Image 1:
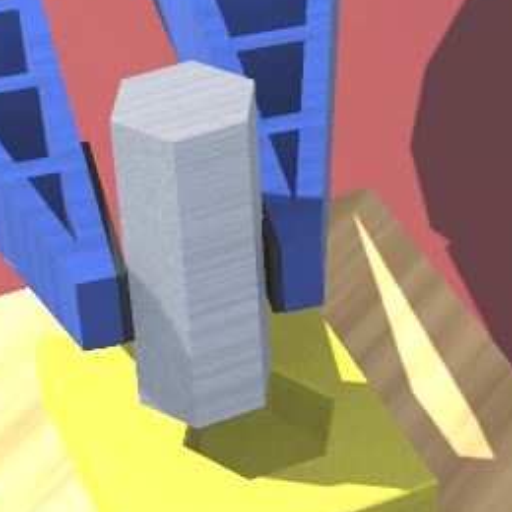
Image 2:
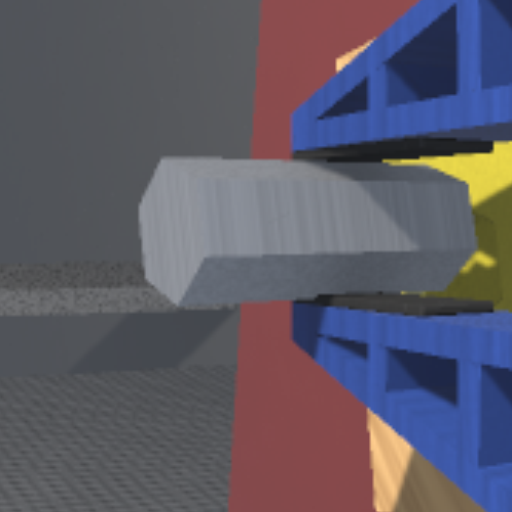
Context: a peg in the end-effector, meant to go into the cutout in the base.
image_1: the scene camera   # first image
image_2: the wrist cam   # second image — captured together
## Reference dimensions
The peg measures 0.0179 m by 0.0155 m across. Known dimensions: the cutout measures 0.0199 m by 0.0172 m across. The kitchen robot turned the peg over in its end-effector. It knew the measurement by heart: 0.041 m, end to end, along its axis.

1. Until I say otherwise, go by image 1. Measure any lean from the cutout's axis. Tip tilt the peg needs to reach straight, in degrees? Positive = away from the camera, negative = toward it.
+3°
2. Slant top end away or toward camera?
toward
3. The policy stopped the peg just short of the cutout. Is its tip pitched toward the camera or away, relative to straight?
Its tip is pitched toward the camera.
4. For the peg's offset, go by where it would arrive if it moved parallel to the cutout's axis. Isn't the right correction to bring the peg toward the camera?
Yes
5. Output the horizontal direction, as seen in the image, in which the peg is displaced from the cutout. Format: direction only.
left
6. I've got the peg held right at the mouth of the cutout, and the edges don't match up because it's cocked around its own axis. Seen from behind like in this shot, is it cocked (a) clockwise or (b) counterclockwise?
b
